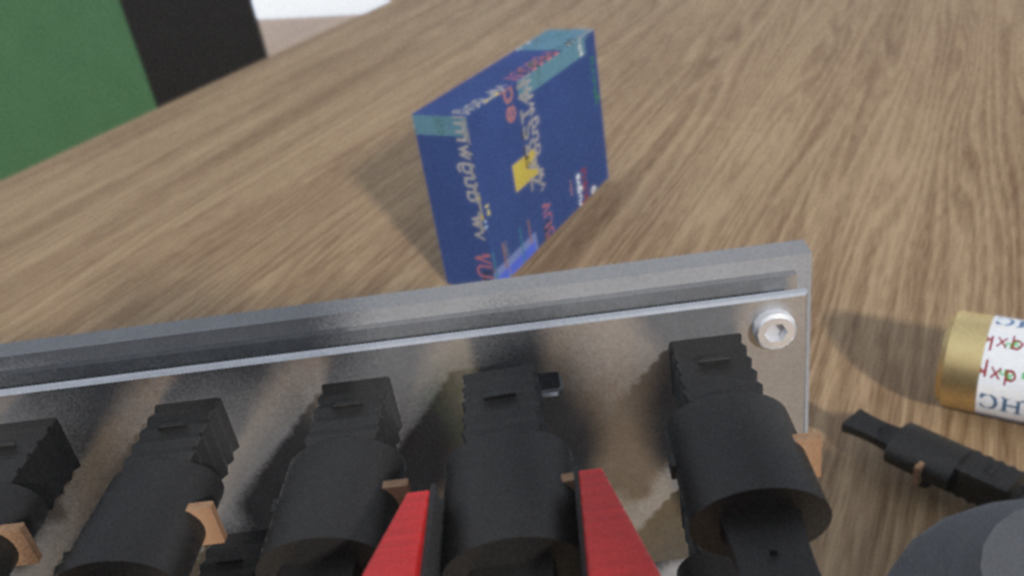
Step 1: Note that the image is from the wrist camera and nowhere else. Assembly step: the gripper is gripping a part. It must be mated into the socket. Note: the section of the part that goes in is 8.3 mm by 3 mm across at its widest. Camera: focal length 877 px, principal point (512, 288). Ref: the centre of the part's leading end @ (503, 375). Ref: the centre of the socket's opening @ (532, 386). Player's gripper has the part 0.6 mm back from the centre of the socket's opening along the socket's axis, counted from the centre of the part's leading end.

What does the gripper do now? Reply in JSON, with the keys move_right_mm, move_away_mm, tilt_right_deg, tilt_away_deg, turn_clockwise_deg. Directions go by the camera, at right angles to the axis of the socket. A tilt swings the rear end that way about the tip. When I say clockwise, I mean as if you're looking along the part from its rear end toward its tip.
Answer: {"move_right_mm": 4.7, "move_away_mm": 2.8, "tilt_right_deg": -2, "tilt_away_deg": 0, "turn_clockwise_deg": 1}

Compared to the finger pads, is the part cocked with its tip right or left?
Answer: Left

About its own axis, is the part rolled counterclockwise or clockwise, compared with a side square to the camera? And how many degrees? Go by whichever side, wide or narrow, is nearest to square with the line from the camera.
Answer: Counterclockwise, 7°
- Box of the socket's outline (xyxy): [502, 373, 561, 399]
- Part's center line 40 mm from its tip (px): (513, 560)
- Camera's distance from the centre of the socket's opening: 14.8 cm
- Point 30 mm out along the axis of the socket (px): (536, 514)
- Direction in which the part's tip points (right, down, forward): [-0.04, -0.49, 0.87]
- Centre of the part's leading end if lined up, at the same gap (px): (532, 388)
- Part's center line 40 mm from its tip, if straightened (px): (500, 558)
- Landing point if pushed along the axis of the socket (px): (503, 372)
